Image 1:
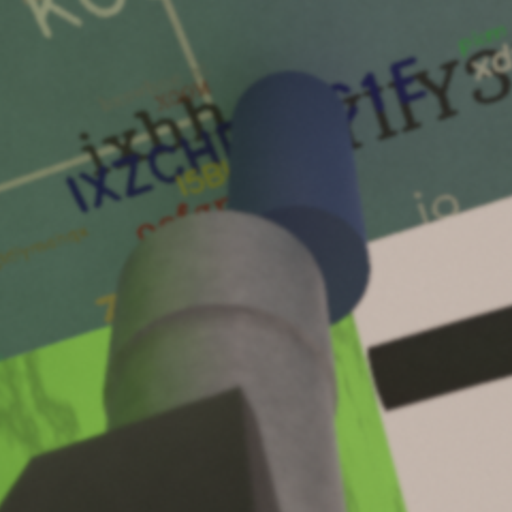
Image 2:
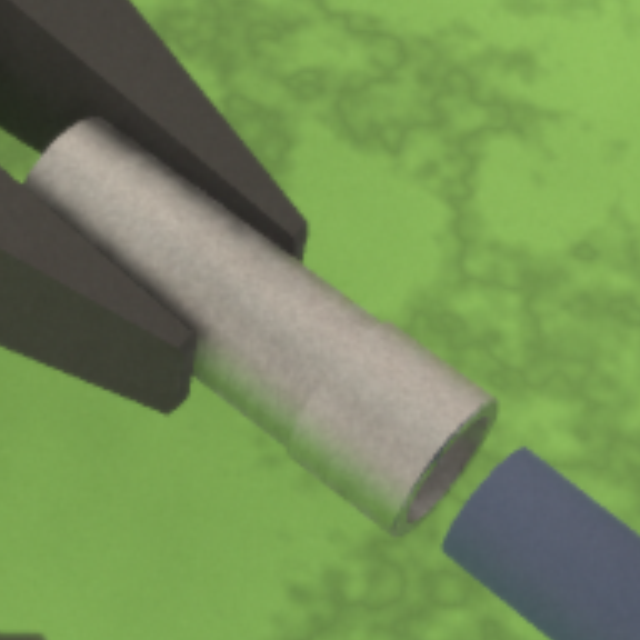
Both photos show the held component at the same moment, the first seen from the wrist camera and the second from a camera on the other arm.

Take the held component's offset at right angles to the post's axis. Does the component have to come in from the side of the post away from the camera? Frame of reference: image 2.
Yes
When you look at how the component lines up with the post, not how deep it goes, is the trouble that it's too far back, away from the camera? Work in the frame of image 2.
Yes
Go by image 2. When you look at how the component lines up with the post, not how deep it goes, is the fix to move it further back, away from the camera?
No
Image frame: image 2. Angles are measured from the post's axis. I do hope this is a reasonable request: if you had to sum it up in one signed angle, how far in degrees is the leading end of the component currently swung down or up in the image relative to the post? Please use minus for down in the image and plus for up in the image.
+2°
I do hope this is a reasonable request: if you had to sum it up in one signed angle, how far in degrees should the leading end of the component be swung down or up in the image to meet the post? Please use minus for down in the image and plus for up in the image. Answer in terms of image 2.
-2°
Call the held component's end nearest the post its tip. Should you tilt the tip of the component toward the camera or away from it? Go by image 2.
toward
